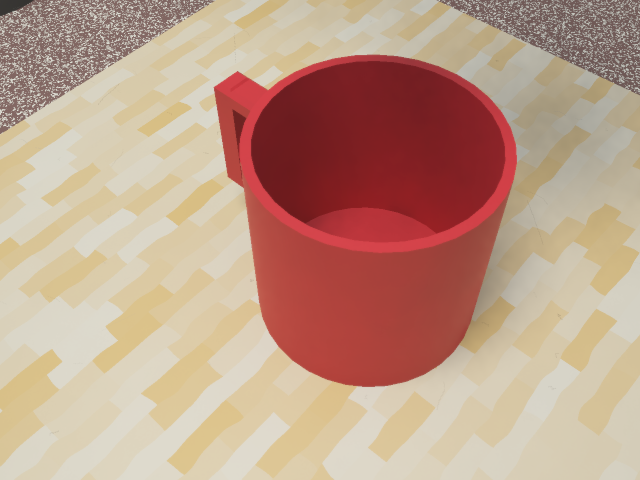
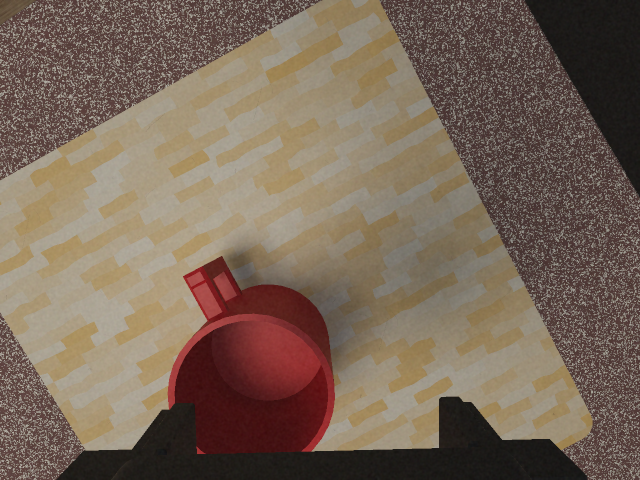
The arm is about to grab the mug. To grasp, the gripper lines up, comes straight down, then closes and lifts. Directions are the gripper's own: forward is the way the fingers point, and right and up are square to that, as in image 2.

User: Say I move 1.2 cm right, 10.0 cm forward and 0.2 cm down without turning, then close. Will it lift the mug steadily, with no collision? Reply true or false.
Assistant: true

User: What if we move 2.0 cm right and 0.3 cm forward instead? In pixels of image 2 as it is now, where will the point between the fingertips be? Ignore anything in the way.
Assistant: (373, 430)

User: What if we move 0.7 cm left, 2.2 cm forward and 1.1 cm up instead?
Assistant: (300, 379)

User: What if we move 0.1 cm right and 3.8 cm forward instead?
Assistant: (318, 389)

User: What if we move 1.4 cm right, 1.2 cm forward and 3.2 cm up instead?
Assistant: (354, 332)

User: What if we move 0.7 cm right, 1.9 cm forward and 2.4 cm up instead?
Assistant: (334, 349)

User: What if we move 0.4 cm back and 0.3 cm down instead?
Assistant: (318, 449)

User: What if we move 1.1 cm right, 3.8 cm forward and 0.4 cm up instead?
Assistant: (342, 378)
